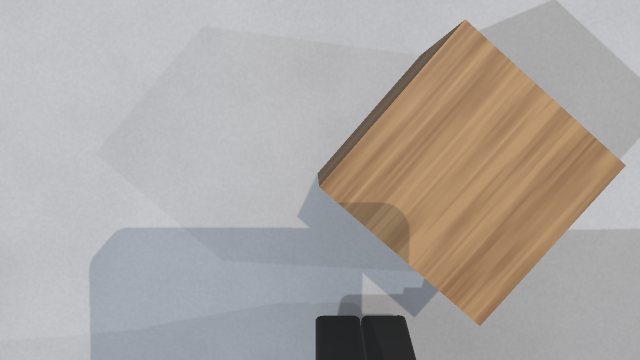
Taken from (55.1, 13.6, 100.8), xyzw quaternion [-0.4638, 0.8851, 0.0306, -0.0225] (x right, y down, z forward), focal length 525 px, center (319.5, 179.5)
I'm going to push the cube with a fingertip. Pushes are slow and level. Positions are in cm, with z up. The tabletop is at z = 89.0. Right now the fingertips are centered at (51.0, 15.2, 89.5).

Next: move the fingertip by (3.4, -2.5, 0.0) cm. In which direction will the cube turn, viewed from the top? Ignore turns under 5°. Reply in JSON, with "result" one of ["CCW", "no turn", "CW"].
{"result": "CW"}
